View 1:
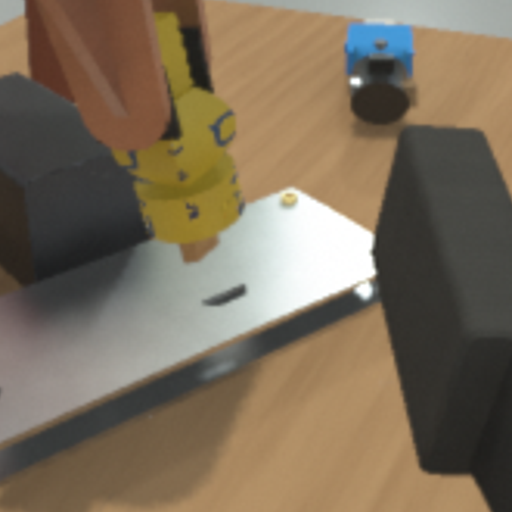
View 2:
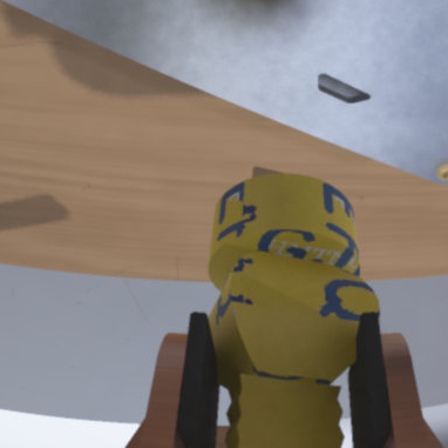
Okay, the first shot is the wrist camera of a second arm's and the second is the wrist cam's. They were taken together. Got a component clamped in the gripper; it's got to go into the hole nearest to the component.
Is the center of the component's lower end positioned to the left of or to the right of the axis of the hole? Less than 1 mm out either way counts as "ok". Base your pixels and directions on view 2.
Left
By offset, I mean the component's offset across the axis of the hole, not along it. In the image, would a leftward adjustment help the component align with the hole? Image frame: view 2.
No
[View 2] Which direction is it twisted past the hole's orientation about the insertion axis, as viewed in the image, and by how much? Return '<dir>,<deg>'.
counterclockwise,17
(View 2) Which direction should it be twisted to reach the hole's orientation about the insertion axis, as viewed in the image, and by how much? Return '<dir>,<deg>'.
clockwise,17
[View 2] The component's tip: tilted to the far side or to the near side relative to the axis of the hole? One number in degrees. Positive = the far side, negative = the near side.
11
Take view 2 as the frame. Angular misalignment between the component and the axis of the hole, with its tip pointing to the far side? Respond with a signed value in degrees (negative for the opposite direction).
11
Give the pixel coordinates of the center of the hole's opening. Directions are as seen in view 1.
(227, 296)
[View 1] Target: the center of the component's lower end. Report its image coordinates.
(205, 251)
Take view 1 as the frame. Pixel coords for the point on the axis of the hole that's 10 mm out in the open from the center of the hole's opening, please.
(226, 262)
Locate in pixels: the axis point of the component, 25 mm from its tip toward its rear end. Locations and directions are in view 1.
(179, 155)
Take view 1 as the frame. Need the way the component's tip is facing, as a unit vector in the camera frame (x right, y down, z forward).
[0.22, 0.87, 0.44]
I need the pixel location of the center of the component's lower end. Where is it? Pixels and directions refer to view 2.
(284, 178)
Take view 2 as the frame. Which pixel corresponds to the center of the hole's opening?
(341, 90)
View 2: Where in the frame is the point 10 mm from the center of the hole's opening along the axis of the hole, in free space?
(348, 129)
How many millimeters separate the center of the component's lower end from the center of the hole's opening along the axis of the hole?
20.7 mm
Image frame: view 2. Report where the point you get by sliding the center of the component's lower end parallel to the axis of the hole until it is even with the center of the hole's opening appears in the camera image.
(277, 91)
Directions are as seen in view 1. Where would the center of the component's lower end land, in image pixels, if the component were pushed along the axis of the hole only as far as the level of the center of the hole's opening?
(207, 325)
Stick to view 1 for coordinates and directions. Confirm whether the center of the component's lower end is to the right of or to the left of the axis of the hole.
Left
